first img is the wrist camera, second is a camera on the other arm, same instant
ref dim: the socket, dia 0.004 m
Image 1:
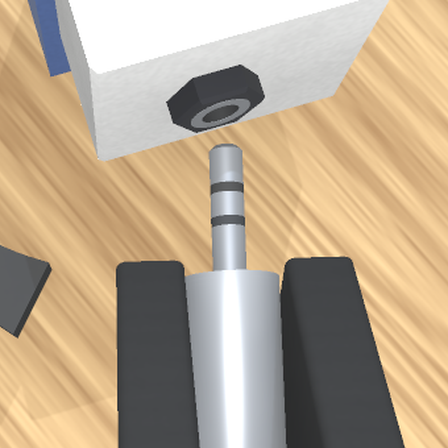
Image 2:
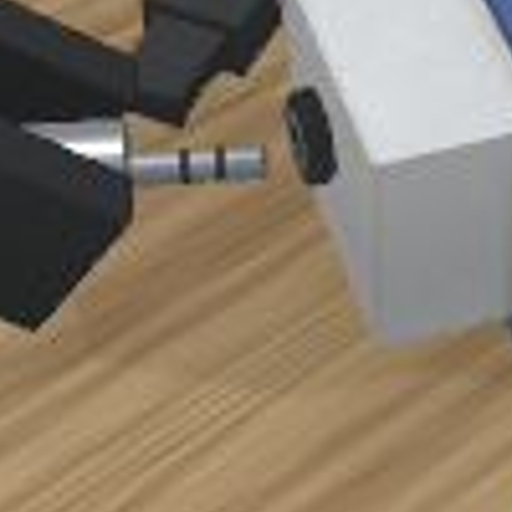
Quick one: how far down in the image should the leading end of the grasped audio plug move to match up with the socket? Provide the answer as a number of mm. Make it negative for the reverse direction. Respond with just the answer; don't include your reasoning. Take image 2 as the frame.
-1.4
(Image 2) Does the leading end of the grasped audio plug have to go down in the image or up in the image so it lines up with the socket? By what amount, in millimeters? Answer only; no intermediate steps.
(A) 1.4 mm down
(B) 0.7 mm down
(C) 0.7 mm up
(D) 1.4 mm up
D
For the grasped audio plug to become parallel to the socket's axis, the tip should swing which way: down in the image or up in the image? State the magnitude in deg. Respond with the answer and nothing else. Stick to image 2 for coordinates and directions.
up, 10°
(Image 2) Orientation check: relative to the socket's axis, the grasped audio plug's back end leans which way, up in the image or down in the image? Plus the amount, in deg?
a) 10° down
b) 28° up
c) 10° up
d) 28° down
c
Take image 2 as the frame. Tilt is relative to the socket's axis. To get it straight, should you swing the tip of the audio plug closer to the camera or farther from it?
farther
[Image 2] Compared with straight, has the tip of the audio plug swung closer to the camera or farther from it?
closer
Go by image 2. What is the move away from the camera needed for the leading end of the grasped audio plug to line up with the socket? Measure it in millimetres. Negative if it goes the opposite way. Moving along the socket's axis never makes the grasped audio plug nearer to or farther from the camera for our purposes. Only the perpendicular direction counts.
-1.6
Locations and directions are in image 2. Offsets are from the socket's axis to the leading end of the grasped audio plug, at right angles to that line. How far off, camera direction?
1.6 mm too far from the camera.
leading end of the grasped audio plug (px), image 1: (225,147)
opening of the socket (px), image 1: (220,113)
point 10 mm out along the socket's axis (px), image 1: (249,203)
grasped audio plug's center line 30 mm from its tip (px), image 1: (235,433)
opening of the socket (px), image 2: (296,140)
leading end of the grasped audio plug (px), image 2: (268,161)
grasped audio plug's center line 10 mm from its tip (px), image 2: (168,167)
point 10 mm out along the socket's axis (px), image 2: (198,163)
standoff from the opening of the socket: 2.9 mm
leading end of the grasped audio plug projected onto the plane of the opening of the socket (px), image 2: (296,155)
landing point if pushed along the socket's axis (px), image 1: (217,121)
